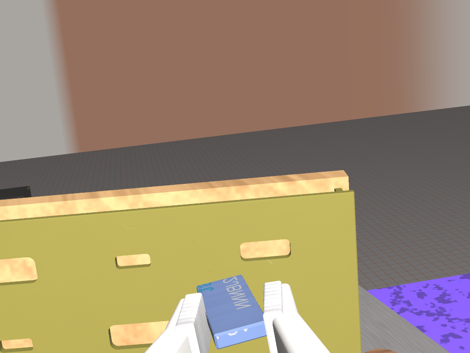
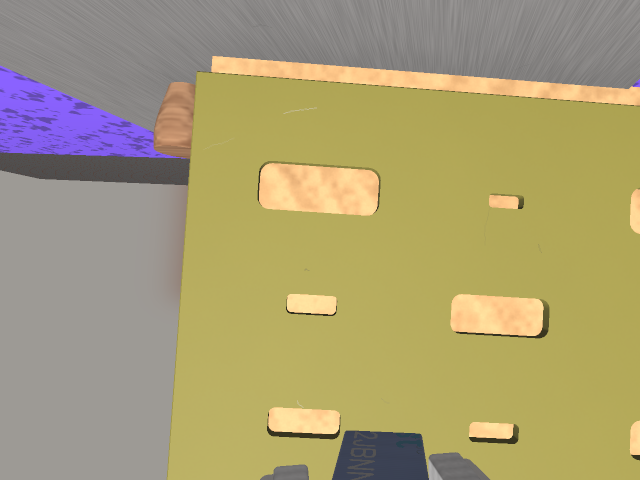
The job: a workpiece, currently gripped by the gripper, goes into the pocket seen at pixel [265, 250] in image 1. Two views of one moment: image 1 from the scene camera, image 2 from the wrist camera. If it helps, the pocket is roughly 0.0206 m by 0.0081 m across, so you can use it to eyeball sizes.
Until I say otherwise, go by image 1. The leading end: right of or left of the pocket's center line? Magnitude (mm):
left, 18.2 mm

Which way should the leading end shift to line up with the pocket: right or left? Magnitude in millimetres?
right, 18.2 mm

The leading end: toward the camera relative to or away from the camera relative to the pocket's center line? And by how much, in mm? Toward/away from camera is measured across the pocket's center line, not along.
away, 6.2 mm

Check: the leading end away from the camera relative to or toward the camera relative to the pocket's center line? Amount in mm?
away, 6.2 mm

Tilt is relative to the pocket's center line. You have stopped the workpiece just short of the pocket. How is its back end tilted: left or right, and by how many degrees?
Right, 12°

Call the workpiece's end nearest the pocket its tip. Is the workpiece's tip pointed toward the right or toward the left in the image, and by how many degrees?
Toward the left, 12°

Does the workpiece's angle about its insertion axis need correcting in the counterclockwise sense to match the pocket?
No.

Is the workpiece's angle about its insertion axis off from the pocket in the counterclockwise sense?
Yes.
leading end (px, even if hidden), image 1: (220, 286)
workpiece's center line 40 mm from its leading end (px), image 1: (242, 335)
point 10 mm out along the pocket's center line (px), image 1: (266, 259)
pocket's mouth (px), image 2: (304, 423)
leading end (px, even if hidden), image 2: (383, 442)
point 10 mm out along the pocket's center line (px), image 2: (303, 440)
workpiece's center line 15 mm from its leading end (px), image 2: (381, 477)
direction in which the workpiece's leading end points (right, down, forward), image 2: [0.17, 0.04, 0.98]
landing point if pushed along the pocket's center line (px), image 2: (370, 408)
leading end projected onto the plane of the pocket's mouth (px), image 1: (221, 265)
